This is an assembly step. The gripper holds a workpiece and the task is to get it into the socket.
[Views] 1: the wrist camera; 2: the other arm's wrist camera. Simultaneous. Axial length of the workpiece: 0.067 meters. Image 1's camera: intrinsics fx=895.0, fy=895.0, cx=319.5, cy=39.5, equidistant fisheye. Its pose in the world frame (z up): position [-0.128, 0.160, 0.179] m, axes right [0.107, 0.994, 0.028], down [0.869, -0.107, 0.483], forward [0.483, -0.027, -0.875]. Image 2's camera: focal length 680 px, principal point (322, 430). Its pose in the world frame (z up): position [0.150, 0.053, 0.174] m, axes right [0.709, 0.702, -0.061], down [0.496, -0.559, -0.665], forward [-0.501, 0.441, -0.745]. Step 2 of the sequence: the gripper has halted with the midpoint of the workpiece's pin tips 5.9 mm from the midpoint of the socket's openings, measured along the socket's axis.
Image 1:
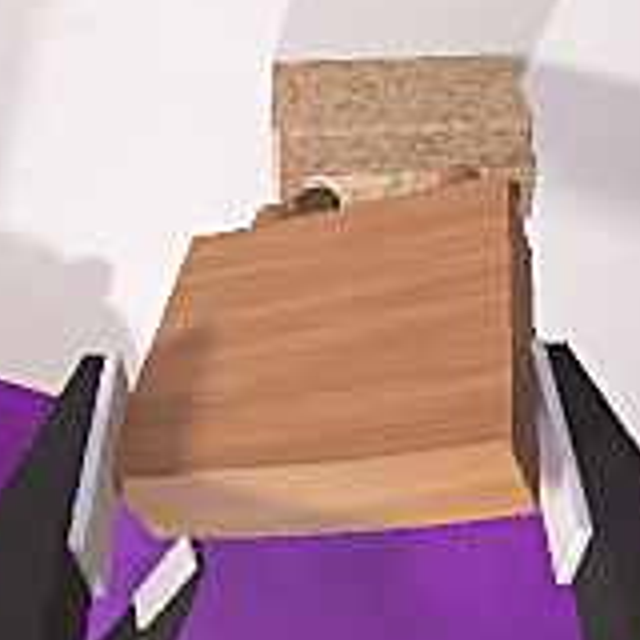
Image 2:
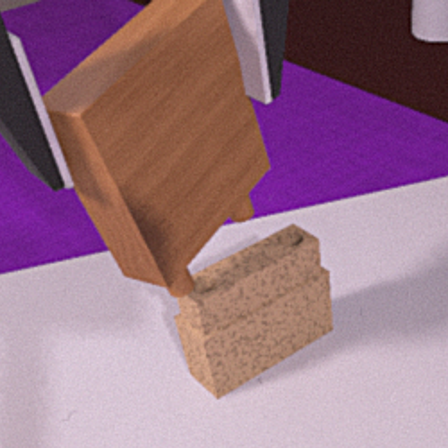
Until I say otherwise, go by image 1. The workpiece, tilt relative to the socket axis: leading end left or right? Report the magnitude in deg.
10° right
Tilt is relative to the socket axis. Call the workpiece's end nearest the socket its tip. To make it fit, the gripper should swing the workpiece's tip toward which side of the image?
Left
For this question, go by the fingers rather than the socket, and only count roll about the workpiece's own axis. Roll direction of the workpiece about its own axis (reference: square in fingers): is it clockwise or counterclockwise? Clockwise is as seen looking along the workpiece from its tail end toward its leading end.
counterclockwise
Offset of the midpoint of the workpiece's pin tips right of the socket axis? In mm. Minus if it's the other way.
-8.5
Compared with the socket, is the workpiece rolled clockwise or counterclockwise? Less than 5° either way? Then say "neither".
counterclockwise
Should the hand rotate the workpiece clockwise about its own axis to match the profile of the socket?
yes
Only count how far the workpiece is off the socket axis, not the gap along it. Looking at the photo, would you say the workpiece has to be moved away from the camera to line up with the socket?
Yes
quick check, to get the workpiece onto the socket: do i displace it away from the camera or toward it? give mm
away from the camera, 6.6 mm
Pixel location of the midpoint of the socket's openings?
(409, 200)
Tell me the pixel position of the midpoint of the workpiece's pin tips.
(365, 200)
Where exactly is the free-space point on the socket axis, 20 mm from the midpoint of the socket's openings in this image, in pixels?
(421, 269)
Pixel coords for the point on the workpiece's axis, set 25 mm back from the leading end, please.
(349, 292)
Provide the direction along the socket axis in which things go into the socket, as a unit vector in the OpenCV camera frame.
[-0.03, -0.48, 0.87]
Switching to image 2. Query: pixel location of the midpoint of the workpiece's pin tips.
(213, 250)
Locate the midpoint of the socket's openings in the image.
(248, 261)
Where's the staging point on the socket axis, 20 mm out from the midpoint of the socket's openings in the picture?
(239, 207)
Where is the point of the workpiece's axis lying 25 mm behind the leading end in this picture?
(187, 186)
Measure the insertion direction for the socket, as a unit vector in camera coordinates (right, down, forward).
[0.06, 0.66, 0.74]
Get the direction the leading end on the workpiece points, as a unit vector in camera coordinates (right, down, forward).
[0.19, 0.57, 0.80]
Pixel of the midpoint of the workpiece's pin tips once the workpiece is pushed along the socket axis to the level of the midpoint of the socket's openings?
(216, 265)
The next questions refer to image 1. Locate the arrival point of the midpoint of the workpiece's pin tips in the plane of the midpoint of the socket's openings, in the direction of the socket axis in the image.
(363, 181)
